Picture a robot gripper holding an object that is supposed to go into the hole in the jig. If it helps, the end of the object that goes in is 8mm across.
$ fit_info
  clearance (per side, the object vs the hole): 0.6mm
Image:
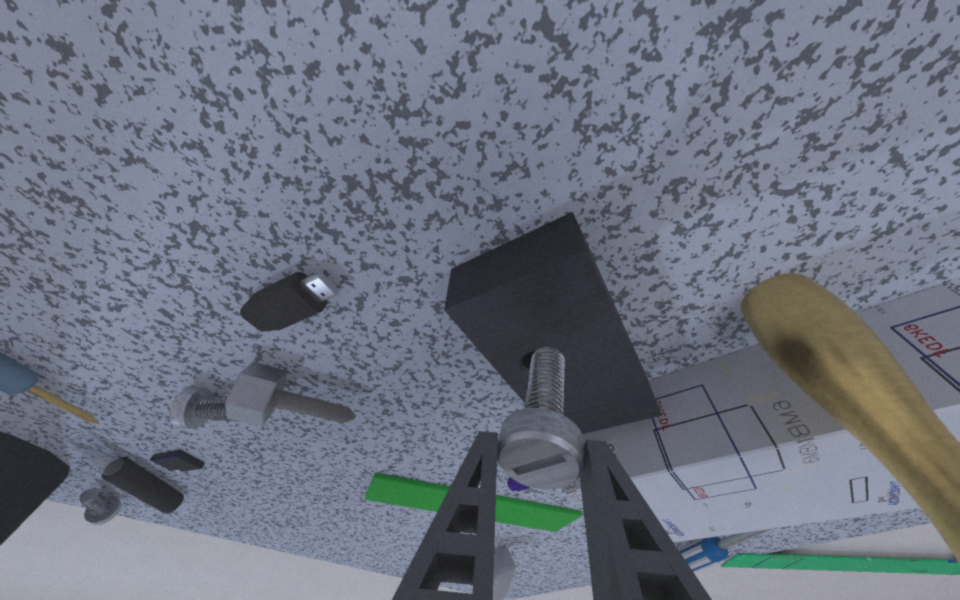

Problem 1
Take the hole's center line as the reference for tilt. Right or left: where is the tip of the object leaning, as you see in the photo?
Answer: right
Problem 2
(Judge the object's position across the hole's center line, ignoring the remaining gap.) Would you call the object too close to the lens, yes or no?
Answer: Yes
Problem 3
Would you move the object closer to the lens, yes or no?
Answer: No
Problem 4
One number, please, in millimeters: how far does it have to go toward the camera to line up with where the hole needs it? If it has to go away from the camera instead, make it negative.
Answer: -10.3 mm
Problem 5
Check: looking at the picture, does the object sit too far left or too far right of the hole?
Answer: Too far right
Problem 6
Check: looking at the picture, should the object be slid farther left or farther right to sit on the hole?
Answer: Farther left
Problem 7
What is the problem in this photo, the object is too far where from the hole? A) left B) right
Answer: B
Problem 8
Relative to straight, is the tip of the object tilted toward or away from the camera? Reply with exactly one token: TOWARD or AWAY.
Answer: AWAY
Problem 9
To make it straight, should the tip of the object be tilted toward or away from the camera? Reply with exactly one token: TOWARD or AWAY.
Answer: TOWARD
